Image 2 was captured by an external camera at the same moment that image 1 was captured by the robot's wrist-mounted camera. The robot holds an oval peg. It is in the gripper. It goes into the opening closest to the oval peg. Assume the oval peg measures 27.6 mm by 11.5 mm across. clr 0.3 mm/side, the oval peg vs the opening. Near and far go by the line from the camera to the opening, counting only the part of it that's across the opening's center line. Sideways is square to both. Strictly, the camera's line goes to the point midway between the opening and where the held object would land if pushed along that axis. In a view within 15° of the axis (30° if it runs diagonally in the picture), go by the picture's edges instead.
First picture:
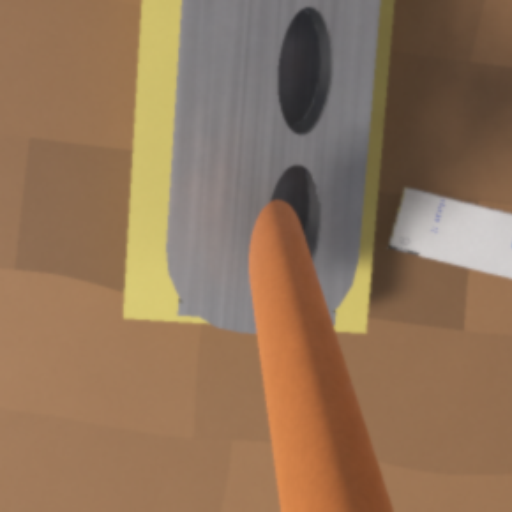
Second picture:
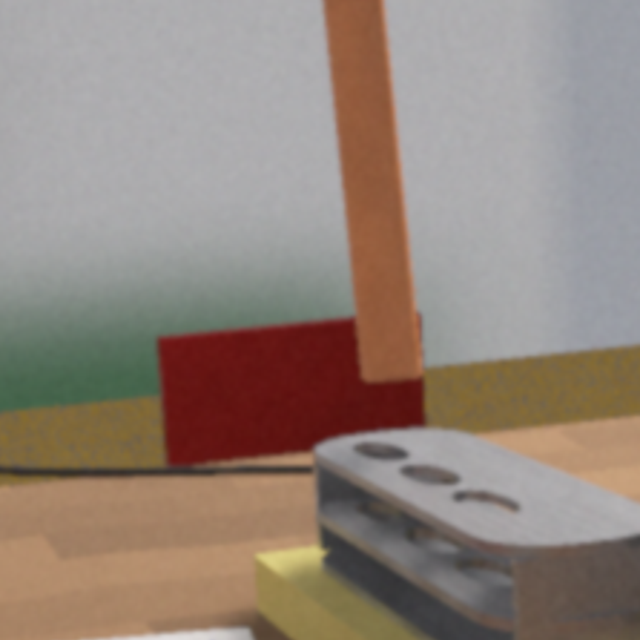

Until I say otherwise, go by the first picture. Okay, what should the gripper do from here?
Tilt the oval peg's rear end 3° right and 8° to the near side, pivoting on its tip. Turn it 6° clockwise, as seen from its rear end. Move the oval peg 5.9 mm right. Then push it straight in.
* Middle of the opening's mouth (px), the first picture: [293, 227]
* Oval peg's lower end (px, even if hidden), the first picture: [277, 263]
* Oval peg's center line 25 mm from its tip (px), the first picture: [291, 328]
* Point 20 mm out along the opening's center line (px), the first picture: [305, 253]
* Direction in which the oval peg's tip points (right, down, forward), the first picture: [-0.01, -0.22, 0.98]
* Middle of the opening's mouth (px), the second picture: [380, 451]
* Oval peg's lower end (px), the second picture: [392, 379]
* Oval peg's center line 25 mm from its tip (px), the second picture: [382, 283]
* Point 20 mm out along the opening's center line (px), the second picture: [377, 375]
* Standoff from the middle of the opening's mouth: 18.0 mm
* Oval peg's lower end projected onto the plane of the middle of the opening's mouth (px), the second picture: [395, 446]
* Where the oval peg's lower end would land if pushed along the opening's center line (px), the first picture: [269, 238]
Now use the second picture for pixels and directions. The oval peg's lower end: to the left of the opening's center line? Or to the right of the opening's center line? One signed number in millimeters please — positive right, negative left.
+3.9
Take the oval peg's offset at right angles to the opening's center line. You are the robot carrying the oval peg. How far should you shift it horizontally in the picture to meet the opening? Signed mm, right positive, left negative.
-3.9 mm
